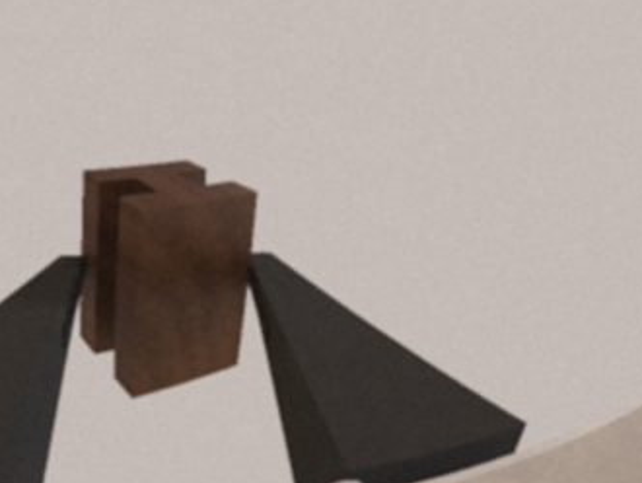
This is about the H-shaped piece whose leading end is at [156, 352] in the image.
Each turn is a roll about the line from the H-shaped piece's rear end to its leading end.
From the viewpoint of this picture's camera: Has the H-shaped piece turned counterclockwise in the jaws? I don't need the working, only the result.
Yes

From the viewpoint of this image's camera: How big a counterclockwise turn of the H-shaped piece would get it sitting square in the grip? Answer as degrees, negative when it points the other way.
-30
